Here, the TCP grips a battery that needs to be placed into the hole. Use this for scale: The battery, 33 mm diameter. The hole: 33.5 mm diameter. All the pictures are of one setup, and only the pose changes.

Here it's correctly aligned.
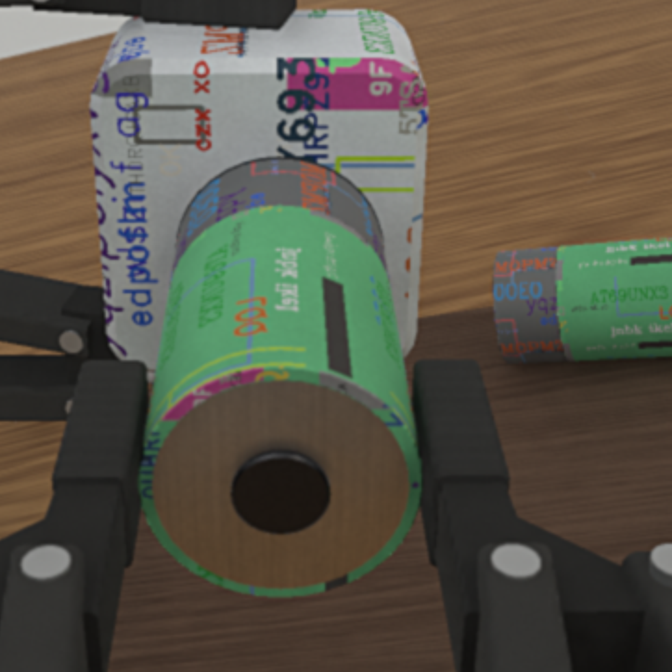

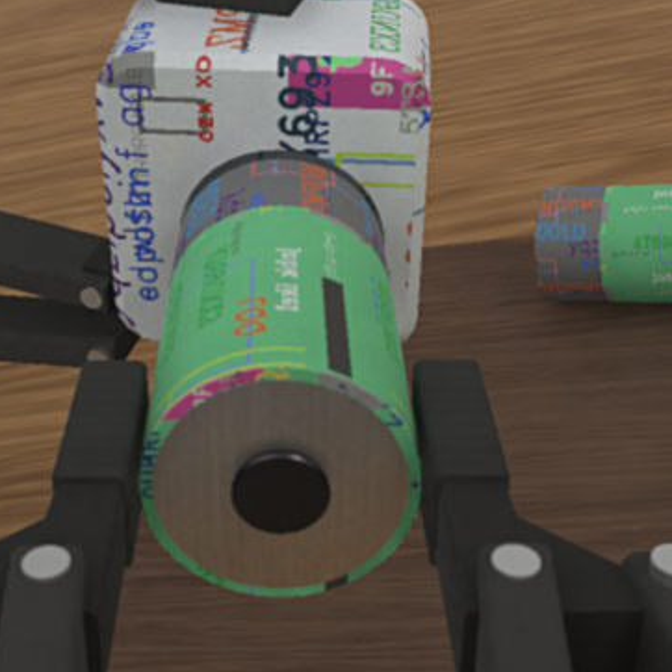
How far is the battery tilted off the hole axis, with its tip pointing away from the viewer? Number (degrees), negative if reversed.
8

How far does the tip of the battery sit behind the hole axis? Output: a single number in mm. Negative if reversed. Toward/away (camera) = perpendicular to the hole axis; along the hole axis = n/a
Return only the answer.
0.0
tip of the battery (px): [279, 253]
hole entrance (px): [281, 240]
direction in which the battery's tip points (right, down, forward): [0.00, -0.44, 0.90]

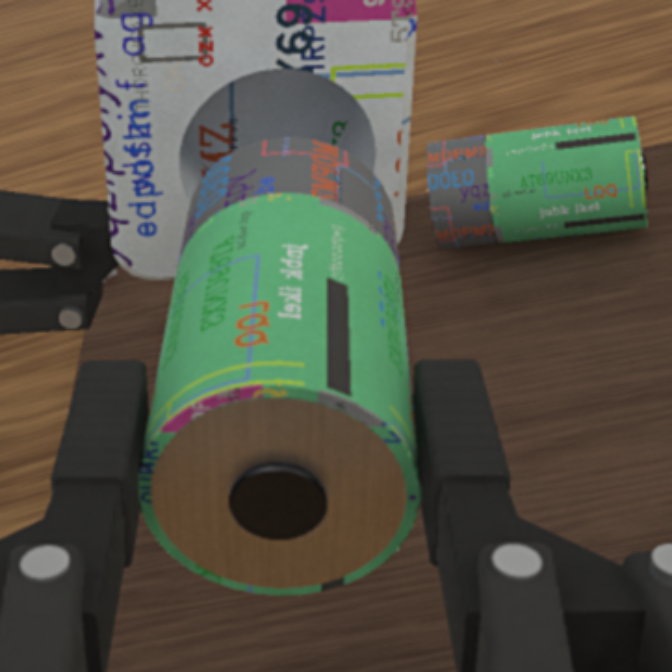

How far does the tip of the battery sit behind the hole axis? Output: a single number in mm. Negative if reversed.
3.5
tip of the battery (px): [290, 229]
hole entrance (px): [278, 160]
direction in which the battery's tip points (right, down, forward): [0.03, -0.52, 0.85]

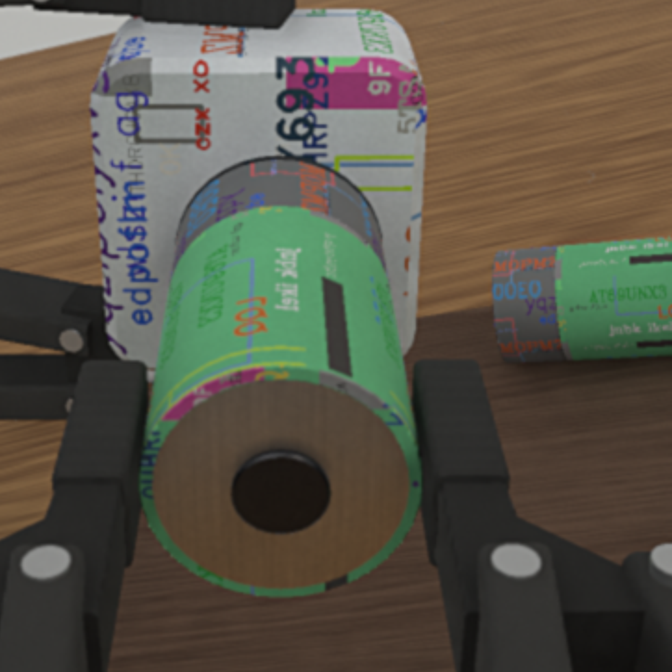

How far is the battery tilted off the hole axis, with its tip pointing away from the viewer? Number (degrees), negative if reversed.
0

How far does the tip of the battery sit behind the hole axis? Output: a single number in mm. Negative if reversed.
0.0
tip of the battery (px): [279, 254]
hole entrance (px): [279, 252]
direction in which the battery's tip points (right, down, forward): [0.00, -0.44, 0.90]

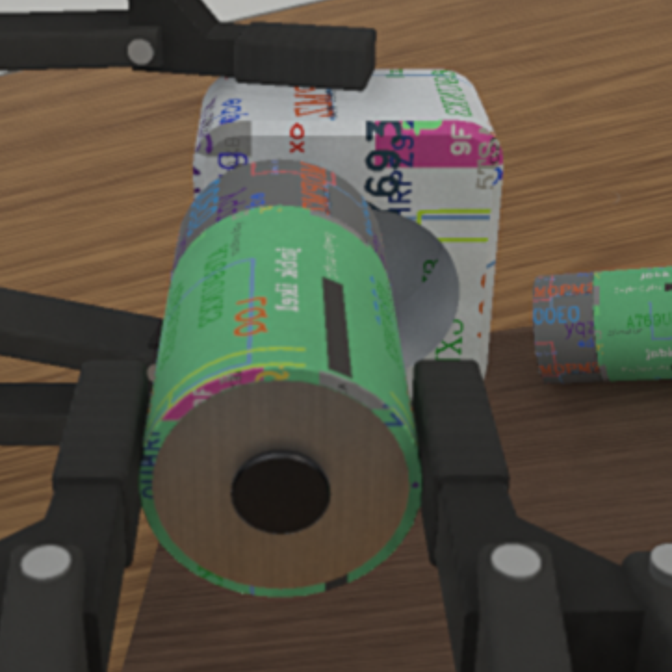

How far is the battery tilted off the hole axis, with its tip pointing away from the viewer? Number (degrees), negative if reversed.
0

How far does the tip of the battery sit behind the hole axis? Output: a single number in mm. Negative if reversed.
-15.5
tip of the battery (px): [279, 253]
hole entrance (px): [363, 297]
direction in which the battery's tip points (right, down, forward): [0.00, -0.44, 0.90]

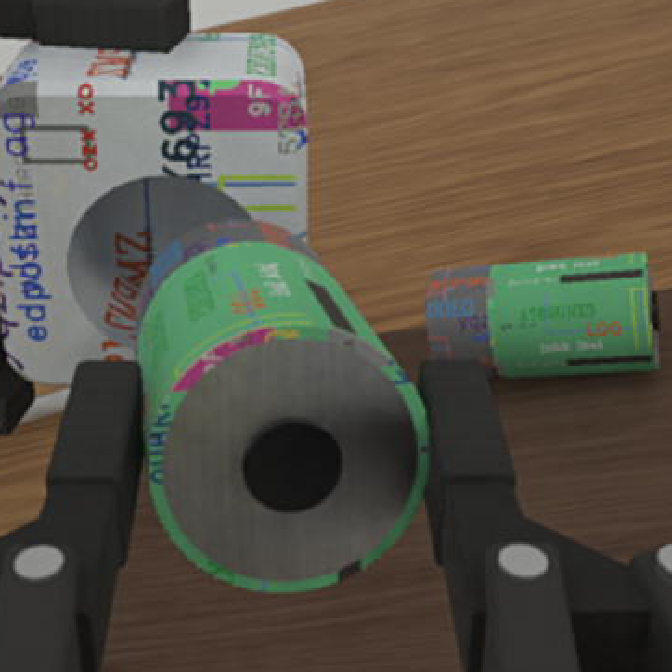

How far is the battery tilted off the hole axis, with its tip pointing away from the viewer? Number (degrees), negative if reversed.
14

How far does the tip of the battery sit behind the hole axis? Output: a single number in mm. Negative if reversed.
4.2
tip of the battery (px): [237, 317]
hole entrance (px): [168, 269]
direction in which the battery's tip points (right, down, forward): [-0.13, -0.22, 0.97]

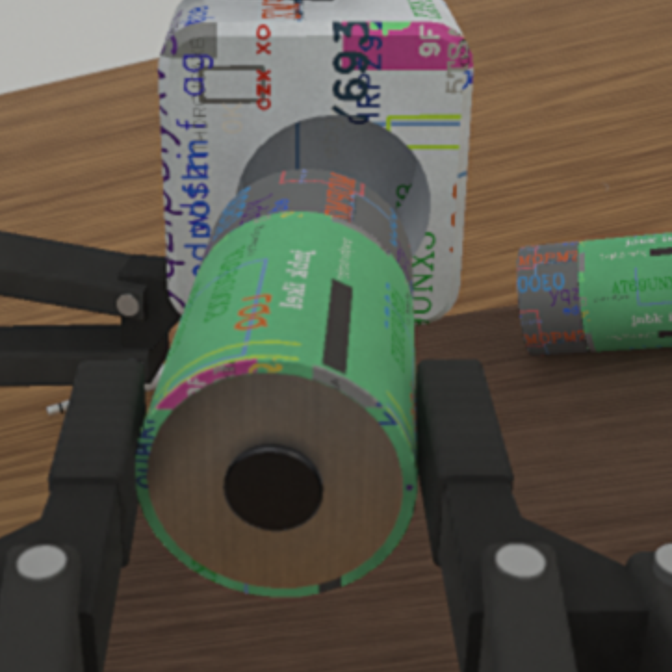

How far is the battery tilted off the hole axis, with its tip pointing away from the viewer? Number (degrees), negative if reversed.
1

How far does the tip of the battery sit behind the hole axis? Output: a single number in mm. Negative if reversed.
3.1
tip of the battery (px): [309, 264]
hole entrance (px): [332, 208]
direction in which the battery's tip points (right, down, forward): [0.09, -0.40, 0.91]
